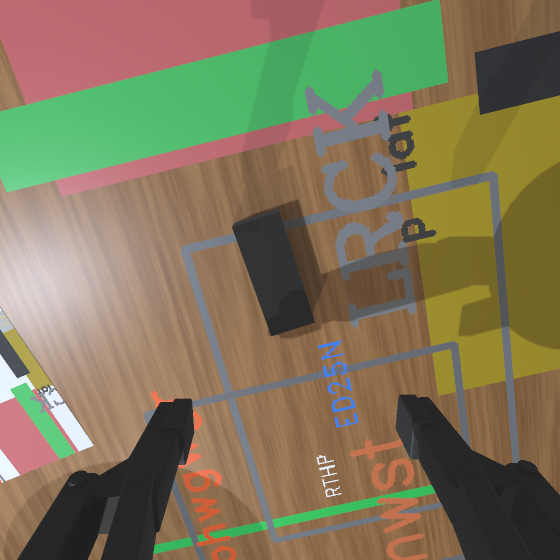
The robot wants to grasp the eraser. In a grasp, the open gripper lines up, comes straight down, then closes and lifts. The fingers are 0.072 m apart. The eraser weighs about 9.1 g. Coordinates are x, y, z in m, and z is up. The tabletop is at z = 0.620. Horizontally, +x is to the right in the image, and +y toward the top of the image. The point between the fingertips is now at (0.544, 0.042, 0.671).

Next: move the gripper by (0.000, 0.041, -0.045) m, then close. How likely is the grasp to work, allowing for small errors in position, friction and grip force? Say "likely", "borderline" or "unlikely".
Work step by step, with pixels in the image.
Open fingertips: (205, 270) and (371, 269)
Their height above the table: 0.005 m
Way in: clear.
The fingers overlap it by 0.006 m from their tips.
Width at the pads: 0.023 m
Once gripped, the pads press on it head-on.
Weight: about 9.1 g
Center of mass: (274, 273), 0.002 m horizontally from the middle of where it's gripped
The pads can hold that.
Answer: likely

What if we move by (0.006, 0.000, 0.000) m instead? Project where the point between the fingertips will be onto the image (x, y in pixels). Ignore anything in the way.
(312, 413)

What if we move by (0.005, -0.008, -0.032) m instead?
(302, 385)

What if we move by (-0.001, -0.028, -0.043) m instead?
(286, 410)

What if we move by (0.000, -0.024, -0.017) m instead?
(292, 439)

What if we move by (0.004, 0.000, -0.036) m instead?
(298, 364)

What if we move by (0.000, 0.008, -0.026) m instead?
(291, 359)

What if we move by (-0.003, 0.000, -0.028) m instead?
(284, 374)

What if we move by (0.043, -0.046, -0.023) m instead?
(386, 470)
